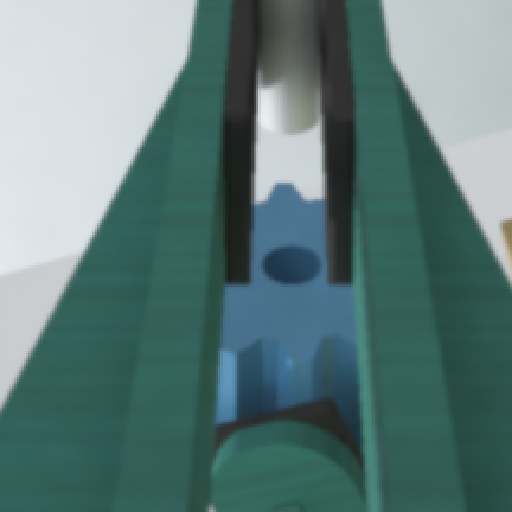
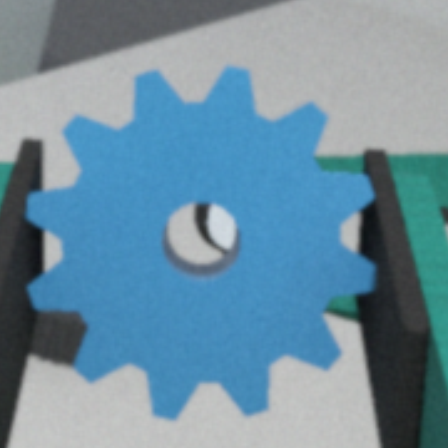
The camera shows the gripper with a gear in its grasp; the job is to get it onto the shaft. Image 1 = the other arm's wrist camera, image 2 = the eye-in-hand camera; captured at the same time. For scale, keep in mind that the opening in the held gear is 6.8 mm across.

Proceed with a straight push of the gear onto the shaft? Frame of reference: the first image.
No. Shift the gear 3.7 mm closer to the camera. Then guide it straight on.
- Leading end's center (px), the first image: (291, 264)
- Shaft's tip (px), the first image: (289, 117)
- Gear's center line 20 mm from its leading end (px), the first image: (291, 399)
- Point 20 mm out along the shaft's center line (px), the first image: (289, 268)
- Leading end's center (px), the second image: (201, 230)
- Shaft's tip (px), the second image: (235, 223)
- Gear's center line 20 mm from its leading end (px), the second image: (201, 240)
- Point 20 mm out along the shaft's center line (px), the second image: (237, 231)
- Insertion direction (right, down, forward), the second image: [0.01, 0.05, 1.00]
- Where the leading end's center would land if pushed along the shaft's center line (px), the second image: (203, 221)
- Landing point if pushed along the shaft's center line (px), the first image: (292, 97)
